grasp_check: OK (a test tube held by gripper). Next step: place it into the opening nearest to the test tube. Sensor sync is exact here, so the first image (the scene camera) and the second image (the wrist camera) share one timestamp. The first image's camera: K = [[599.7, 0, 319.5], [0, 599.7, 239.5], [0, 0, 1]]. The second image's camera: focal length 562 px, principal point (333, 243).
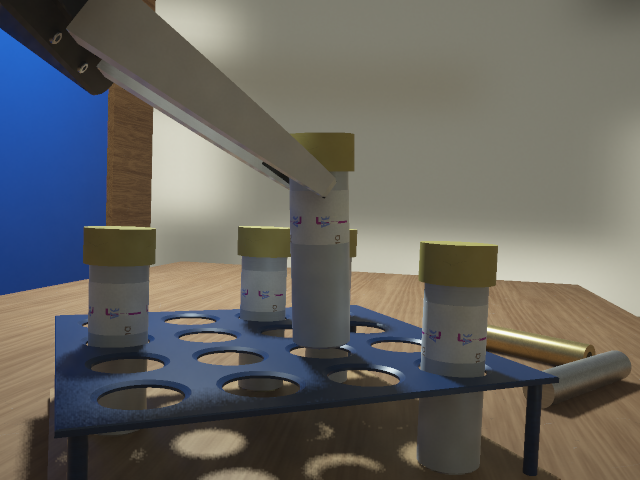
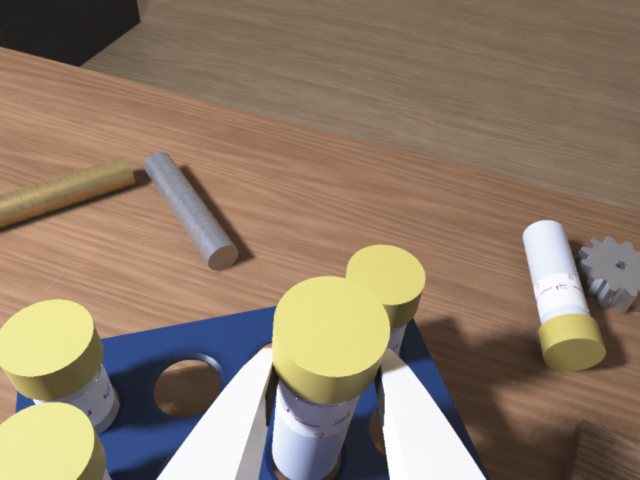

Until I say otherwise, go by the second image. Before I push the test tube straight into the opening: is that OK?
Not yet. Swing the test tube's rear end 3° left and 3° to the far side, pivoting on its lower end. Then guide it straight in.
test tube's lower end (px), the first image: (321, 341)
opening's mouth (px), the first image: (320, 349)
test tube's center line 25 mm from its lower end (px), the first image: (320, 279)
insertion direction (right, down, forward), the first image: [-0.04, 1.00, 0.05]
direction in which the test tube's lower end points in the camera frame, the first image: [0.01, 0.99, 0.11]
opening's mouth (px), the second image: (306, 453)
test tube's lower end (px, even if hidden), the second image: (305, 449)
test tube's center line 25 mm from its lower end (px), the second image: (311, 419)
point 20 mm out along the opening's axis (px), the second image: (308, 427)
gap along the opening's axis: 3.0 mm
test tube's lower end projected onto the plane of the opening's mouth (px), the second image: (305, 453)
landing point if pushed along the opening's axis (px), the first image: (321, 349)
